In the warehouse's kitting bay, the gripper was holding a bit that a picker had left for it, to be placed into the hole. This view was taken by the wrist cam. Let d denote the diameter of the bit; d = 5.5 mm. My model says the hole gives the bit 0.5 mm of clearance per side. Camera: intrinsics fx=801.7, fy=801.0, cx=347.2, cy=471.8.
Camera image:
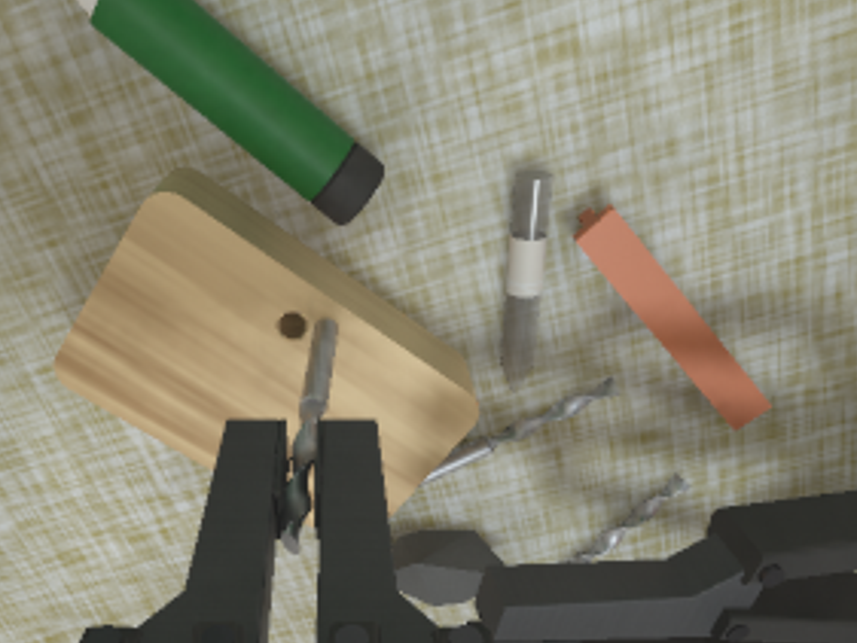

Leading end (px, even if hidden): (326, 327)
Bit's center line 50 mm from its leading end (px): (301, 476)
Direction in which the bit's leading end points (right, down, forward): [0.07, -0.66, 0.74]
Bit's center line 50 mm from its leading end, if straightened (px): (320, 439)
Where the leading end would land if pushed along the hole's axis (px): (326, 323)
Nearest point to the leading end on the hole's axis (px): (292, 330)
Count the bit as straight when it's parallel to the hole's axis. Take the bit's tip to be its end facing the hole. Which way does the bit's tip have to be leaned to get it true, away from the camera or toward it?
Away
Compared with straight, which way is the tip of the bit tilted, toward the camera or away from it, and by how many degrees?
Toward the camera, 10°
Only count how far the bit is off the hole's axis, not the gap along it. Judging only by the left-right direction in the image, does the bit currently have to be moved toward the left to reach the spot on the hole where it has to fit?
Yes
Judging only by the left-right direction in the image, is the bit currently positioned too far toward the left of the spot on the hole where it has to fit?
No
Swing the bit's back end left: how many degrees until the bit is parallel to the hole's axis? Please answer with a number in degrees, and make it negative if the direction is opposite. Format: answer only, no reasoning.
-3
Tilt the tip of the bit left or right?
Left
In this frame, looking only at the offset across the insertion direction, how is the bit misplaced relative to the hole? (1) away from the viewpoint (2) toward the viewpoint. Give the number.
2
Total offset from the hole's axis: 7.8 mm
